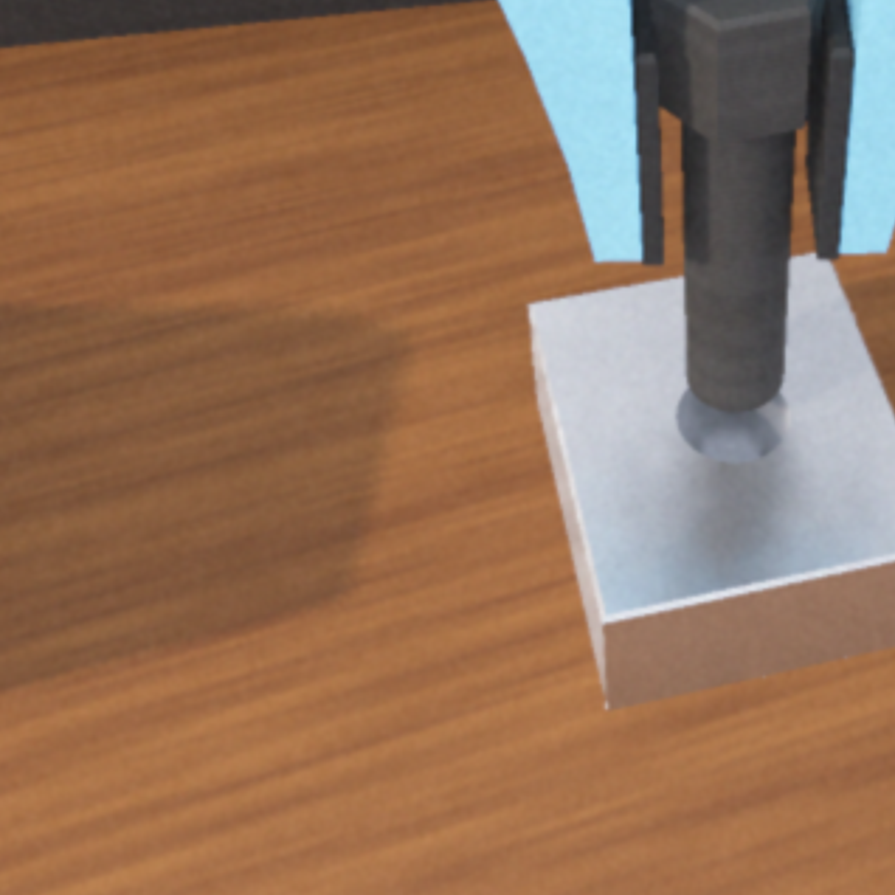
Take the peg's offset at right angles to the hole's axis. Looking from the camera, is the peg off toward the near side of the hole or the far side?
Far side
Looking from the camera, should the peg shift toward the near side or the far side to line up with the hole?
Near side
